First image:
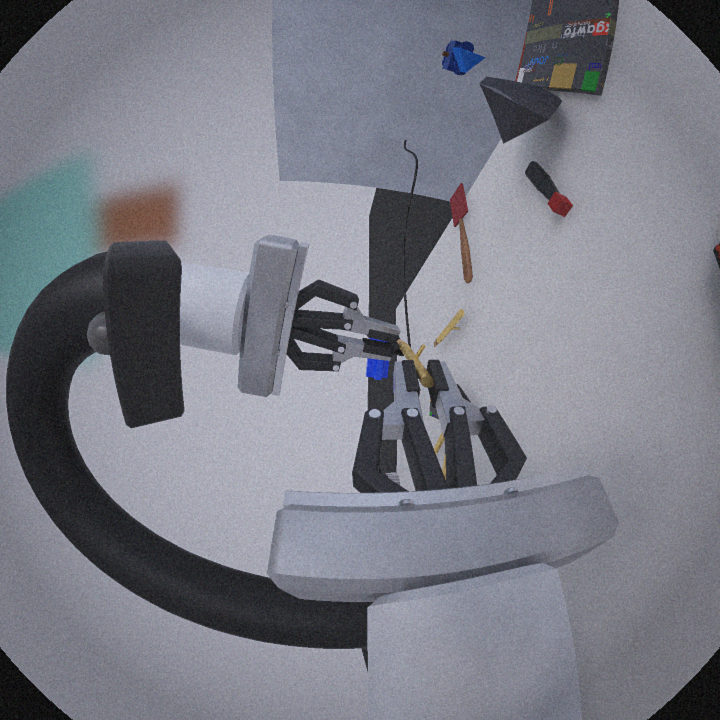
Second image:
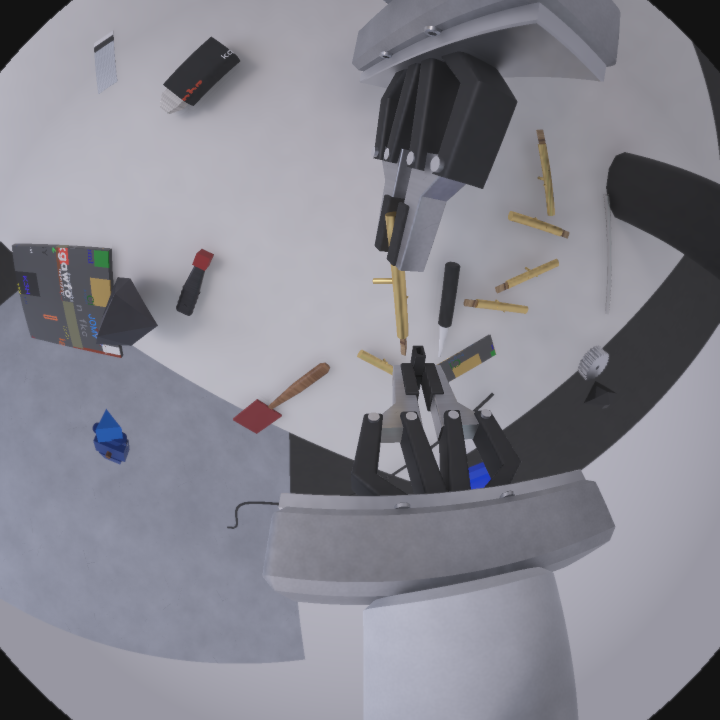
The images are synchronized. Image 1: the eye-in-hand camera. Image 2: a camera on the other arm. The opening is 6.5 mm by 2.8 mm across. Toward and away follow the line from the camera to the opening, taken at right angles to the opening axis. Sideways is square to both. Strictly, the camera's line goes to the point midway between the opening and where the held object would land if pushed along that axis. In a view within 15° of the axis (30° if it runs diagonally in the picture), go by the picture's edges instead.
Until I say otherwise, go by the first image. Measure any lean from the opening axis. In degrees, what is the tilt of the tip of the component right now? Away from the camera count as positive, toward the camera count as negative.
+9°
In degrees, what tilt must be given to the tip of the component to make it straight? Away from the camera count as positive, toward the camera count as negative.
-9°
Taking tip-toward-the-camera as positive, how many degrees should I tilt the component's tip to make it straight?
9 degrees
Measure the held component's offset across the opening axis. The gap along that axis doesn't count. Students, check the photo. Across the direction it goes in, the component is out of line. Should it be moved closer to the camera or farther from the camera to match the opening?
Farther
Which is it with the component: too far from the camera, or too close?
Too close to the camera, 6.8 mm.
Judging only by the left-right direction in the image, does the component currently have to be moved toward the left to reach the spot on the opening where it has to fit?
Yes
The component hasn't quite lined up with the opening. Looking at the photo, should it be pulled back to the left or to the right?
It should be pulled back to the left.
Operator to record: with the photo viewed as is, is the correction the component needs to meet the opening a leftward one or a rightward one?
Leftward
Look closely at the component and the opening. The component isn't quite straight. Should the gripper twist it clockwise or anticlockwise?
anticlockwise
